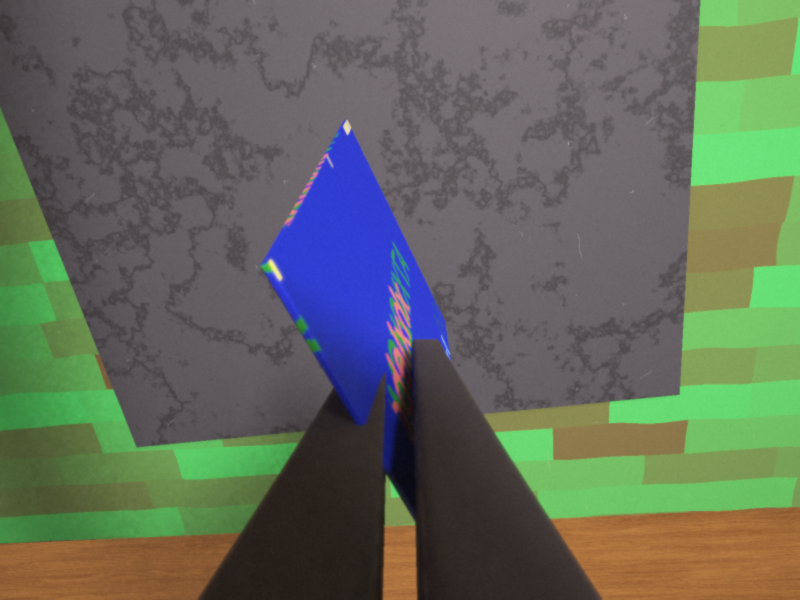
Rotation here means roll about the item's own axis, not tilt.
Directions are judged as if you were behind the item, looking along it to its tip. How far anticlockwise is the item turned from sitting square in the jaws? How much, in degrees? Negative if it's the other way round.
+25
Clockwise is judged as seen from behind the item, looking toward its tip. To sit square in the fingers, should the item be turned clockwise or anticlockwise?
Clockwise
